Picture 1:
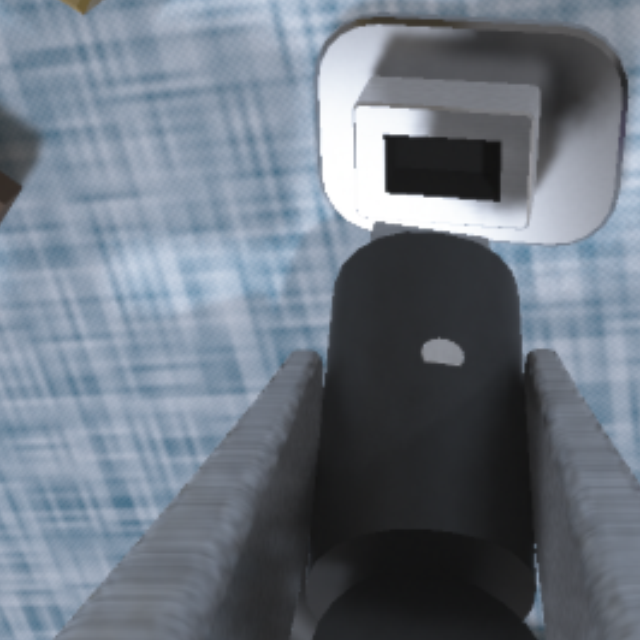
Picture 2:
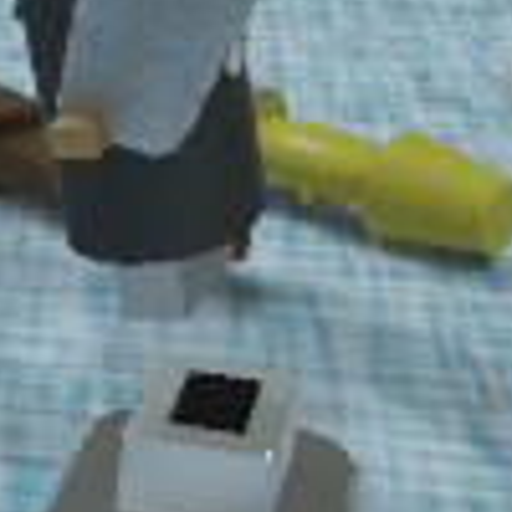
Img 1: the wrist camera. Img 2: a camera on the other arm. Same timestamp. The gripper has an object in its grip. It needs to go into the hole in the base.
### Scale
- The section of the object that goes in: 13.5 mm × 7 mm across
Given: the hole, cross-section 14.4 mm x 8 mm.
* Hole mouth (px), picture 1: [441, 168]
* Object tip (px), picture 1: [426, 250]
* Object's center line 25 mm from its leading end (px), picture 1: [423, 414]
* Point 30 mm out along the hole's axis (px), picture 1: [399, 287]
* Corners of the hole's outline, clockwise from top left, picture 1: [383, 133], [502, 141], [499, 201], [384, 193]
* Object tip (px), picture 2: [179, 289]
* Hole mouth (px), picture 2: [215, 401]
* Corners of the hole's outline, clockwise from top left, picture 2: [189, 369], [263, 381], [244, 435], [165, 422]
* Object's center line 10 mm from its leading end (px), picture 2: [163, 203]
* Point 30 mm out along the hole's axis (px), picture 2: [250, 128]
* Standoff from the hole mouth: 12 mm
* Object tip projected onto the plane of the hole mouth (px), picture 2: [167, 393]
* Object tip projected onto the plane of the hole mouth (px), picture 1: [440, 206]
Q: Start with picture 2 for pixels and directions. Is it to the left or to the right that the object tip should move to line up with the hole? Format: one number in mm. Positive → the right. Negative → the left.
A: +5
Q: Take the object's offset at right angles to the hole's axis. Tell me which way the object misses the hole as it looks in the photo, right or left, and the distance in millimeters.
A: Left, 5 millimeters
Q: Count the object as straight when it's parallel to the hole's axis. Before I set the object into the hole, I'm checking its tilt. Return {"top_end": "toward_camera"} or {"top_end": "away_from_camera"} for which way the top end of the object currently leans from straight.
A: {"top_end": "toward_camera"}
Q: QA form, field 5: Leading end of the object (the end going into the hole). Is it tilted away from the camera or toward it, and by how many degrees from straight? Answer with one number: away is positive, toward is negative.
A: 6°
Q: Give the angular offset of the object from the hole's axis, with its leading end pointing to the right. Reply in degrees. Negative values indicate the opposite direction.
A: +15
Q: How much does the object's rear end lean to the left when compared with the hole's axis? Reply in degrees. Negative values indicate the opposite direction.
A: +15
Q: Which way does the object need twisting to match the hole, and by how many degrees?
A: Counterclockwise, 12°
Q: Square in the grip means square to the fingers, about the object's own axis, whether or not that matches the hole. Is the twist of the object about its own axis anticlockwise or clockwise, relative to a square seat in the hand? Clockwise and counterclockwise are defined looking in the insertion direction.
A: Clockwise
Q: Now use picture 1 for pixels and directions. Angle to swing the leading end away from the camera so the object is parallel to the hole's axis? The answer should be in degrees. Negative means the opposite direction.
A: +11
